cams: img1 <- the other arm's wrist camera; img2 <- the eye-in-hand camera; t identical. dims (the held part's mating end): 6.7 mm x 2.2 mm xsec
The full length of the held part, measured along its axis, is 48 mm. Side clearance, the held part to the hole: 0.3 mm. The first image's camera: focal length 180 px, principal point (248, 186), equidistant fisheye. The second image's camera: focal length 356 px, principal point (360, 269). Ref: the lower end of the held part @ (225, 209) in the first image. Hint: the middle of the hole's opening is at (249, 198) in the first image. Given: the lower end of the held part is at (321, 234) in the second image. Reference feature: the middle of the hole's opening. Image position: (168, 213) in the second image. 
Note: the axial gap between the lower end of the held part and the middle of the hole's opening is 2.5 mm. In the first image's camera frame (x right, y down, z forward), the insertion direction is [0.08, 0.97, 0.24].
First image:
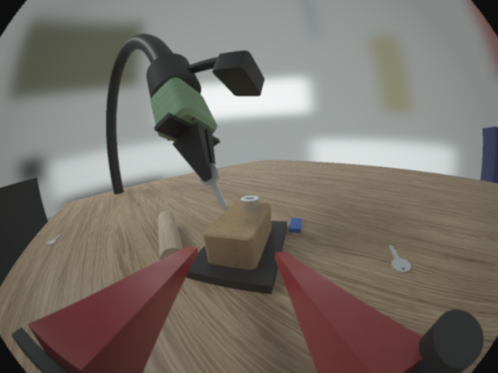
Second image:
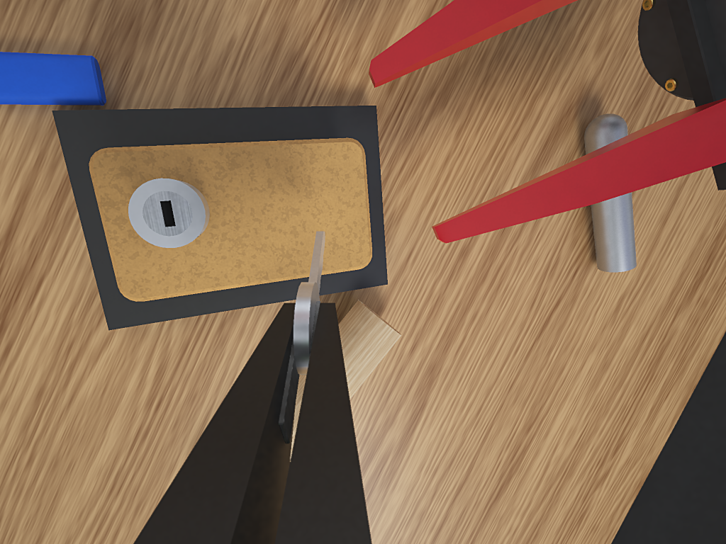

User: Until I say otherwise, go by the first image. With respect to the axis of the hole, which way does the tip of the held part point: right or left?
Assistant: right

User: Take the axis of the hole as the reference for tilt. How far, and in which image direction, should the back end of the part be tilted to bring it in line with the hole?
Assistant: 20° to the right

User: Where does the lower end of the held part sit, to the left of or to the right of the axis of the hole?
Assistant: left

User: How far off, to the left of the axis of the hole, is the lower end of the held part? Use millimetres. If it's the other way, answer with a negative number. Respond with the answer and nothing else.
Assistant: +25.3

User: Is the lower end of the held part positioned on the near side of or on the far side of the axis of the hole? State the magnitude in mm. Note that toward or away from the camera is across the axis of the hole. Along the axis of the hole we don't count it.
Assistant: 36.2 mm to the near side

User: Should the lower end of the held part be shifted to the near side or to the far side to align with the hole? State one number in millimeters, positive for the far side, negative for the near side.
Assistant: +36.2

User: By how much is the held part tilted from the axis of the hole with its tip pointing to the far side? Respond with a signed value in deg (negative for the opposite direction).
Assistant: -29

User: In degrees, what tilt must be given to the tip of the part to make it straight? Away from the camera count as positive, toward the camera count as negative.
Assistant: +29°

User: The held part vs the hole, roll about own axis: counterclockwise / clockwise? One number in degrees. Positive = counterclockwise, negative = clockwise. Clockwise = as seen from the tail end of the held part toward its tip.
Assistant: 0

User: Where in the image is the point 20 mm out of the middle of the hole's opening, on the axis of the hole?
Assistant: (248, 180)

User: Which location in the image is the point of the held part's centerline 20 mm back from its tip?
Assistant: (216, 190)

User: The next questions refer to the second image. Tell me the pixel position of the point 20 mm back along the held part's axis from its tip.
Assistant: (315, 277)

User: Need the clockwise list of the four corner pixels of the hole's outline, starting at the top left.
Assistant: (160, 201), (170, 200), (175, 226), (165, 227)

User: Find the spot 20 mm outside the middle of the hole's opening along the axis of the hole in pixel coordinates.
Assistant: (150, 217)

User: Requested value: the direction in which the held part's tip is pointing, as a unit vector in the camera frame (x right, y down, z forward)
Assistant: [0.00, -0.67, 0.74]

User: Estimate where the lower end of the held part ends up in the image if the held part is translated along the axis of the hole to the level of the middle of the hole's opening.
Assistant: (320, 233)

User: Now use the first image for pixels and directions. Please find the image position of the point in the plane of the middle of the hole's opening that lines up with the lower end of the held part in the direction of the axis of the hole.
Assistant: (225, 212)
